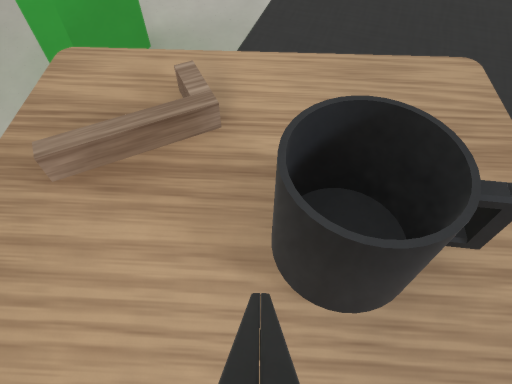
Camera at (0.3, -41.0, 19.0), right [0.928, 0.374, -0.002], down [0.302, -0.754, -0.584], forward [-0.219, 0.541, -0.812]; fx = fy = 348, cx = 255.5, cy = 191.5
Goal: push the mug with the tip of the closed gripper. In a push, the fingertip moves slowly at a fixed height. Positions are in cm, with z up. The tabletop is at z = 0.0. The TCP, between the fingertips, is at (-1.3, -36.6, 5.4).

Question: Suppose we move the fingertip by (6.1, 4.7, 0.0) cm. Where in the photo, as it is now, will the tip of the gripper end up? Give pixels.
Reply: (432, 248)

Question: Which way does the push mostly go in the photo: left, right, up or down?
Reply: right

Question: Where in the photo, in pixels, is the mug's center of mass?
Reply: (363, 216)

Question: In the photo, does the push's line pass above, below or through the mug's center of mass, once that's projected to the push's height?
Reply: Below it

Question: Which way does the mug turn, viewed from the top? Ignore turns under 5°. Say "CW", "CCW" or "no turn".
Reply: CCW

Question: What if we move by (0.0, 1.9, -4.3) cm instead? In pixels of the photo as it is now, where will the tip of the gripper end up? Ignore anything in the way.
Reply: (273, 291)
